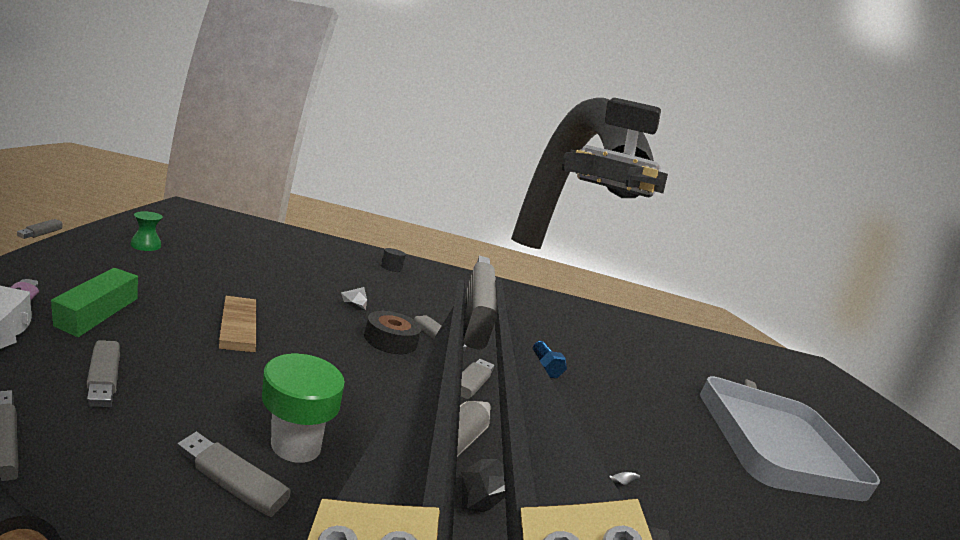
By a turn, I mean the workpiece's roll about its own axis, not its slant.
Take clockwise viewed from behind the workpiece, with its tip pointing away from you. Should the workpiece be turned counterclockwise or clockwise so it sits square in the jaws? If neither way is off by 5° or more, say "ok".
counterclockwise
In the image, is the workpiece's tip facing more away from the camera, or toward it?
away
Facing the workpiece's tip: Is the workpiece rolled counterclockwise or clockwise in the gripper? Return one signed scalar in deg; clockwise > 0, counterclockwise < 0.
-17
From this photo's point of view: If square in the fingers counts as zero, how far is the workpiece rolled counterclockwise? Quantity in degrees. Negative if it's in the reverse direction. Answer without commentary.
-17
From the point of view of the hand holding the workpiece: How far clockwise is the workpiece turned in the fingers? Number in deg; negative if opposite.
+17
